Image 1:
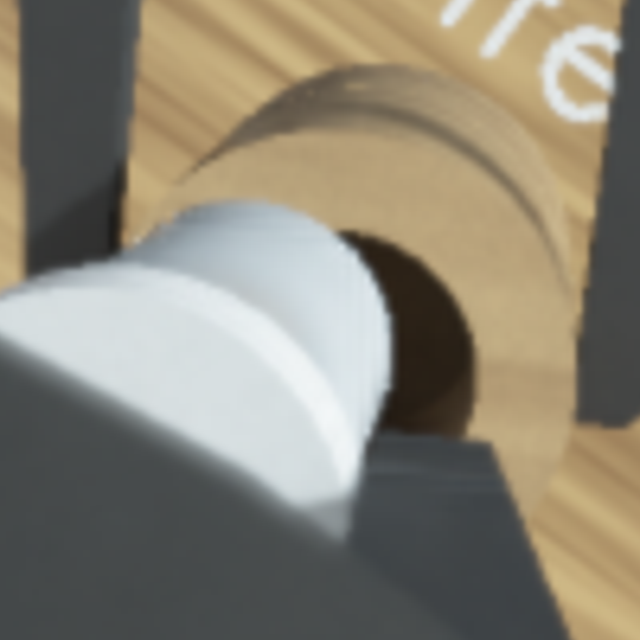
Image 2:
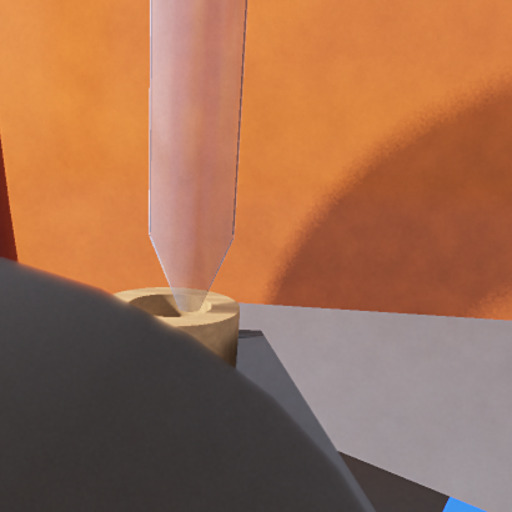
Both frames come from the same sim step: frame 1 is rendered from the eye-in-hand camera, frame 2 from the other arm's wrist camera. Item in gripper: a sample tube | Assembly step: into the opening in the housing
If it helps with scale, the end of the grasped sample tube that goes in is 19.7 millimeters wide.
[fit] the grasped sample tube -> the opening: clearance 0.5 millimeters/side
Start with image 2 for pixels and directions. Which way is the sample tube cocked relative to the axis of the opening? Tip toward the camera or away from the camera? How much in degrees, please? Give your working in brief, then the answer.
If it were straight, the sample tube would be seen about 74° from end-on
It's seen about 73° from end-on
Its rear end leans 74 - 73 = 1° toward the camera, so its tip points away from the camera
Final answer: Away, 1°
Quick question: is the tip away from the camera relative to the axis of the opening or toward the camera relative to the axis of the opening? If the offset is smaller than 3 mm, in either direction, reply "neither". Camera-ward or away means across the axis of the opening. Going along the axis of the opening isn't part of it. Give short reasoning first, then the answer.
Tip at (189,308), opening at (169,304)
Gap along the axis ≈ 0.2 mm
Pushed straight in, it lands at (189,309)
Its miss has a component of 4.6 px toward the camera
Scale that way ≈ 1.14 px/mm
Offset = 4.6 / 1.14 = 4.0 mm
Final answer: Toward
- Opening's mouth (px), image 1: (331,375)
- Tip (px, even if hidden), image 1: (264,318)
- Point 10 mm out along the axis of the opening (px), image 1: (322,399)
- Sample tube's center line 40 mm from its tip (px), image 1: (201,401)
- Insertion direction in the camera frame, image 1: [0.06, -0.22, 0.97]
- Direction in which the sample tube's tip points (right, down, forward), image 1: [0.07, -0.20, 0.98]
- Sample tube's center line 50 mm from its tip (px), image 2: (196,81)
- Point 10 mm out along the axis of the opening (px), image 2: (170,264)
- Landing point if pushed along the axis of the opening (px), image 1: (264,317)
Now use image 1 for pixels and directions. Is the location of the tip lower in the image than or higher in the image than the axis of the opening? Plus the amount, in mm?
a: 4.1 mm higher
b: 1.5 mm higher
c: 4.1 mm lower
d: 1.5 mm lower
a
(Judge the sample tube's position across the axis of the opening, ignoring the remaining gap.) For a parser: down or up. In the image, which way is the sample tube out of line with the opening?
up
